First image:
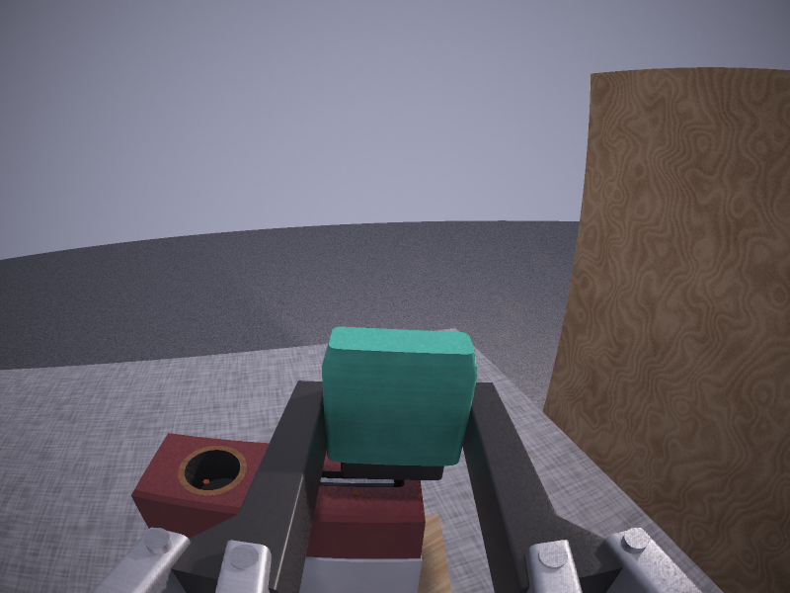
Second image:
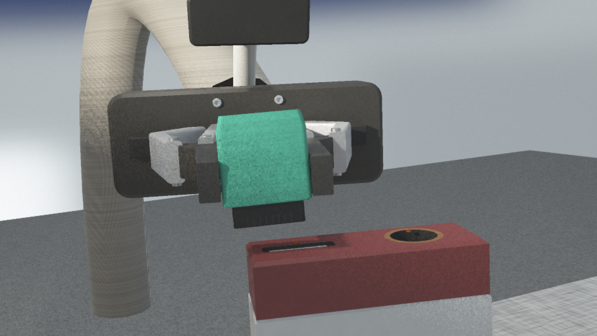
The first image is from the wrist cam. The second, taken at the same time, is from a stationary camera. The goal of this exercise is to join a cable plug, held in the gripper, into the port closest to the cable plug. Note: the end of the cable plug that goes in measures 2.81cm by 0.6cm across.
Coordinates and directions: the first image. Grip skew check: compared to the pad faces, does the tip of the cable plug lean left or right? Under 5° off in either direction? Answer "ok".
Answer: ok
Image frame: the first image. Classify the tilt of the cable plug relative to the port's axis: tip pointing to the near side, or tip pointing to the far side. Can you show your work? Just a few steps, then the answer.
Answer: Tip at (391, 472)
30 mm back along its center line: (398, 389)
If it were straight, that would be at (394, 384)
The difference has a component of 4.7 px to the near side
At about 2.33 px/mm, that's 4.7 / 2.33 = 2.0 mm
Its top leans asin(2.0 / 30) = 4° that way, so its tip points to the far side
Answer: Far side
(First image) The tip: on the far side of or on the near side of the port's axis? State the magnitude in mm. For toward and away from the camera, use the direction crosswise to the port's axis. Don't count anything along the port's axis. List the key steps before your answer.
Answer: The first image: tip at (391, 472), port at (357, 479)
The second image: tip at (269, 223), port at (298, 246)
Let g be the gap along the axis, d the offset away from the first image's camera, and s the offset to the right in the first image
s ≈ 10.1 mm
In the first image it looks 1.7 mm out along the axis: 0.69 g + 0.73 d - 0.04 s = 1.7
In the second image it looks 9.5 mm out along the axis: 0.96 g - 0.26 d - 0.04 s = 9.5
Solving: g = 8.8 mm, d = -5.5 mm
Answer: 5.5 mm to the near side
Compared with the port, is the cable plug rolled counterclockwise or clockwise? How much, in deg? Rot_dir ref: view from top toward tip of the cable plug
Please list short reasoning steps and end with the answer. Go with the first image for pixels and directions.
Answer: Across its tip, its midline runs from (341, 469) to (441, 472)
Matched to the port, that would run from (341, 470) to (441, 471)
So it's rolled about 2° clockwise
Answer: 2° clockwise
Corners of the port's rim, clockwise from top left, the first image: (311, 470), (403, 471), (404, 487), (309, 485)
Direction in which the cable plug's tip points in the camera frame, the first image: [-0.05, 0.91, 0.42]
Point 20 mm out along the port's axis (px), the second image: (295, 196)
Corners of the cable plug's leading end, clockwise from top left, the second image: (233, 226), (304, 218), (306, 221), (233, 229)
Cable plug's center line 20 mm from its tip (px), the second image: (264, 173)
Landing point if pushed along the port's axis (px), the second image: (271, 245)
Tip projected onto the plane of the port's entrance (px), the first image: (391, 492)
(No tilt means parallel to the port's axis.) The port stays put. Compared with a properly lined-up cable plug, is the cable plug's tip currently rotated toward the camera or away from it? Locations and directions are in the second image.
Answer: The tip is rotated 4° toward the camera.
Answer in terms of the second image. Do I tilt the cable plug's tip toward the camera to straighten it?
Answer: No.
